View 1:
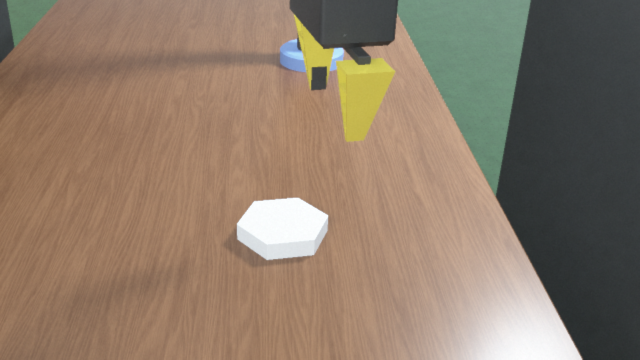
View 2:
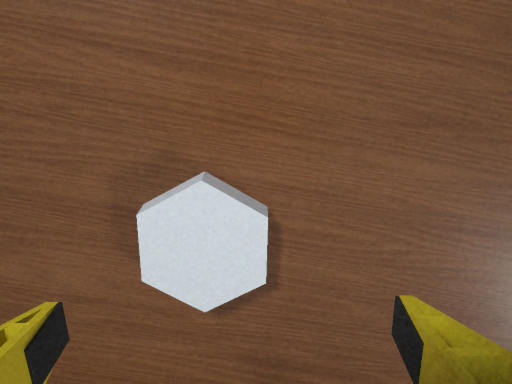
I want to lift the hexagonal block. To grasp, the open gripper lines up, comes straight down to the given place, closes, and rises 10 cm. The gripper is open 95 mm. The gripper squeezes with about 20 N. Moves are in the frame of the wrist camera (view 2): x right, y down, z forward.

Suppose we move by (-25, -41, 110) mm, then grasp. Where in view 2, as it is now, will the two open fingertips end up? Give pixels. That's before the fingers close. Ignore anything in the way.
(107, 185) and (283, 181)

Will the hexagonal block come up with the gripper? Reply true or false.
false

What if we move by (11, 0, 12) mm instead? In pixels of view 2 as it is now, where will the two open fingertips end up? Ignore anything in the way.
(117, 309) and (415, 304)

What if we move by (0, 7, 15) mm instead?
(85, 329) and (379, 324)

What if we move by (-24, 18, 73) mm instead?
(81, 313) and (289, 309)

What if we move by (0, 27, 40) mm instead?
(111, 362) and (360, 358)
